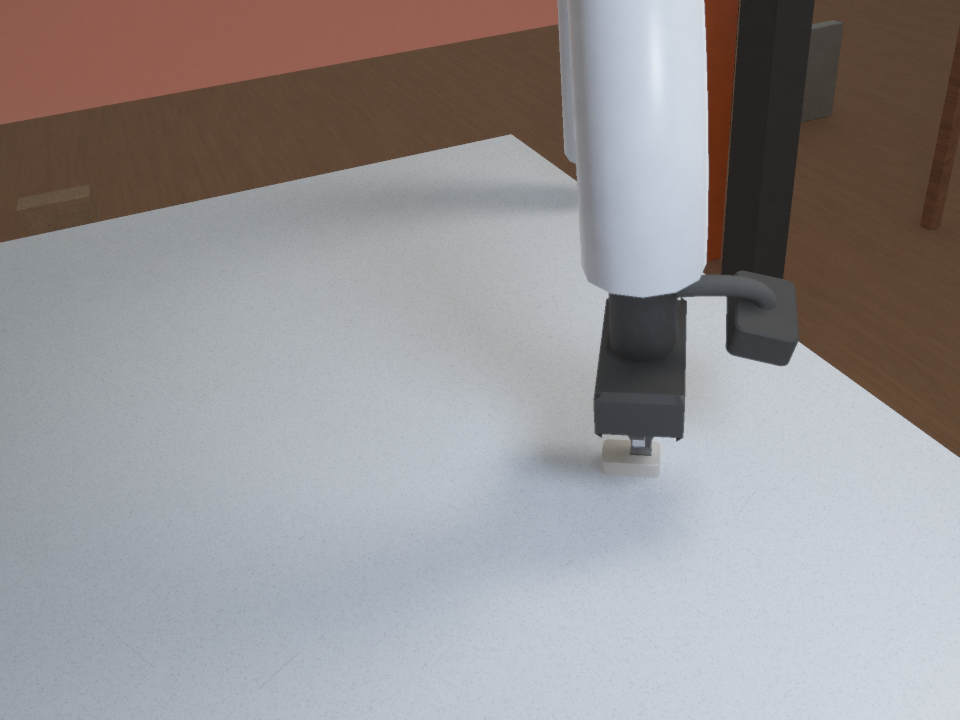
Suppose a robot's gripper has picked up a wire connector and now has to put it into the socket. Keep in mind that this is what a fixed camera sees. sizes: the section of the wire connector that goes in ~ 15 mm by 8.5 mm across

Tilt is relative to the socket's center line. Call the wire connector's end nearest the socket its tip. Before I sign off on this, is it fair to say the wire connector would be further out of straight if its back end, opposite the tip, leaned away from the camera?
No

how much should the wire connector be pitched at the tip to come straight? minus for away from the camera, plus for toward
+9°
